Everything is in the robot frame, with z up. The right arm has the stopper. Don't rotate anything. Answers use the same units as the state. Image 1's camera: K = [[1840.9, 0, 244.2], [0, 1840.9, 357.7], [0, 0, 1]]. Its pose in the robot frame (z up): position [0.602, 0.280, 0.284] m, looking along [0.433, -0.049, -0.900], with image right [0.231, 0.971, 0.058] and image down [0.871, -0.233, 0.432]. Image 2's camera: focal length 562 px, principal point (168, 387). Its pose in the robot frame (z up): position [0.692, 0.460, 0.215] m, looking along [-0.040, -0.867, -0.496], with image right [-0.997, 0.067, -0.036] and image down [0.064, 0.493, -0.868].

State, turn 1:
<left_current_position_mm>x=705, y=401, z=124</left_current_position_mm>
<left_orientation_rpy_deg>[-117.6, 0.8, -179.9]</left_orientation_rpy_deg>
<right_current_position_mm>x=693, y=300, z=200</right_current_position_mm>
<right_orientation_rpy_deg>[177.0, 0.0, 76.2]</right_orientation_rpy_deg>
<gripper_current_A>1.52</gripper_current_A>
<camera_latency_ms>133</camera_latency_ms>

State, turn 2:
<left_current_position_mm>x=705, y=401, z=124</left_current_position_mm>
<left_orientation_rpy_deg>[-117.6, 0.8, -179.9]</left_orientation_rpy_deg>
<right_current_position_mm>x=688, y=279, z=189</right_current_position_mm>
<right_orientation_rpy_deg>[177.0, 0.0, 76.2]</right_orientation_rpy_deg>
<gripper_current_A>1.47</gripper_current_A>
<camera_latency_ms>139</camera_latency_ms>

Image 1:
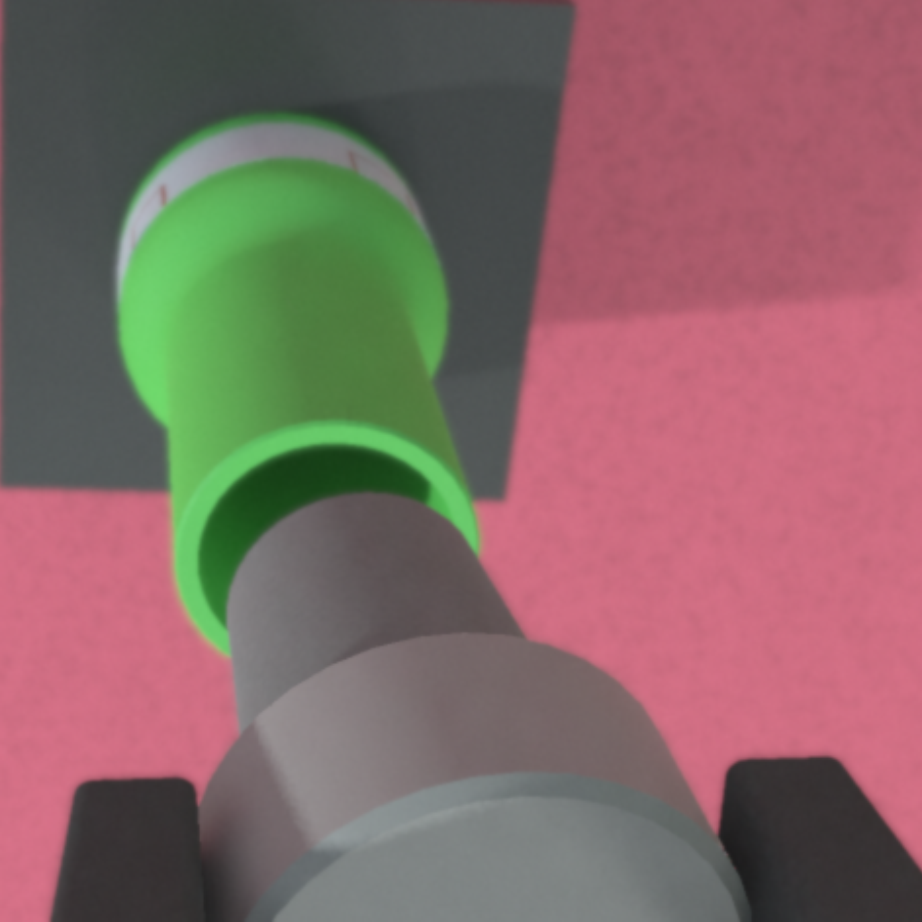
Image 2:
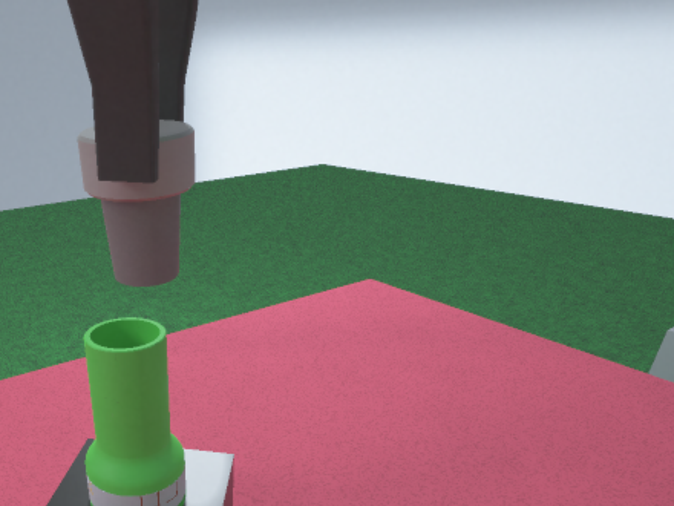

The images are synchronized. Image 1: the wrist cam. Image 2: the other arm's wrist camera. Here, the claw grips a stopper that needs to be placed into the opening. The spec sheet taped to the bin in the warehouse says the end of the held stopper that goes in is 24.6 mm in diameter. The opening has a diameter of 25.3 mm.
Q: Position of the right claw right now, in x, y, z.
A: x=688, y=279, z=189

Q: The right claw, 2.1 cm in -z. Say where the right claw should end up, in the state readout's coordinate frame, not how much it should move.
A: x=688, y=279, z=168

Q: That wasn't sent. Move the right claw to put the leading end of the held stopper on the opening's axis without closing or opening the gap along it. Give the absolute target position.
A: x=697, y=277, z=189
